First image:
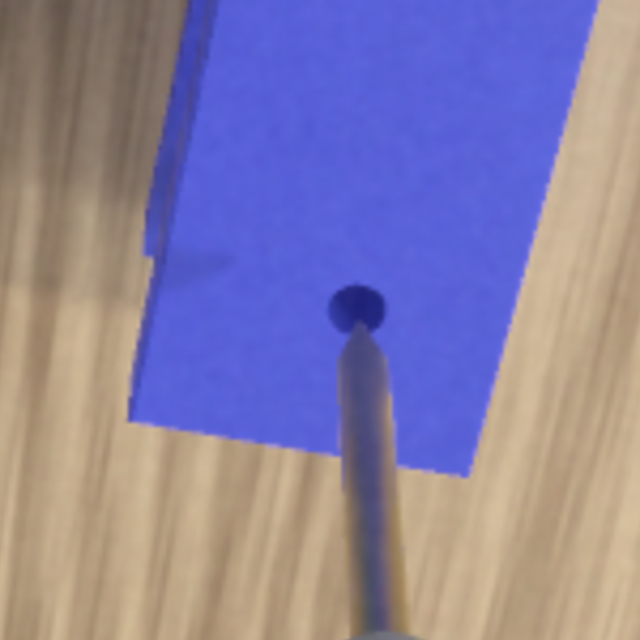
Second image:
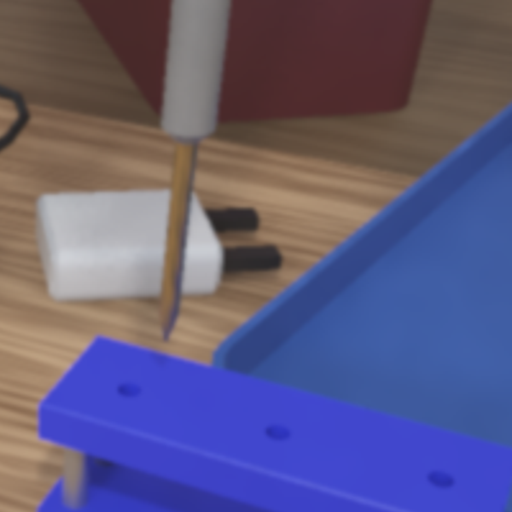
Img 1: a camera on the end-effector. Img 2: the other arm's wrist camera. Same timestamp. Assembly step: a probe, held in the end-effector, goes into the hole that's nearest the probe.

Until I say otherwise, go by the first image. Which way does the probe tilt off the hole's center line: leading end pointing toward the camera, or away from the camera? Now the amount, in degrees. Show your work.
If it were straight, the probe would be seen about 31° from end-on
It's seen about 31° from end-on
Its rear end leans 31 - 31 = 0°
Answer: 0°
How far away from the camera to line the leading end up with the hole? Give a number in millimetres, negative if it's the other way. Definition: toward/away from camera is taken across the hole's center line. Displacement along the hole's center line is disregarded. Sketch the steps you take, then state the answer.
The first image: leading end at [359, 324], hole at [356, 310]
The second image: leading end at [165, 340], hole at [129, 390]
Let g be the gap along the axis, d the offset away from the first image's camera, and s the offset to the right in the first image
s ≈ 0.1 mm
In the first image it looks 0.9 mm out along the axis: 0.52 g + 0.86 d = 0.9
In the second image it looks 8.9 mm out along the axis: 0.82 g + 0.05 d - 0.56 s = 8.9
Solving: g = 11.3 mm, d = -5.8 mm
Answer: +5.8
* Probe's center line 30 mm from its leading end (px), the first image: [378, 608]
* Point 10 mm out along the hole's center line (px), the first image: [361, 387]
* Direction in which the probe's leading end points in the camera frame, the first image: [0.00, -0.40, 0.92]
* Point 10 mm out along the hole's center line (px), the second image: [133, 342]
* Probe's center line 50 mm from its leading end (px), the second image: [197, 35]
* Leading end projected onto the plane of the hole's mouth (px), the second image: [160, 394]
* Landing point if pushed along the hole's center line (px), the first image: [354, 241]
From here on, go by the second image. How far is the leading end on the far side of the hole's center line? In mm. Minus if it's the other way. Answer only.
-0.5
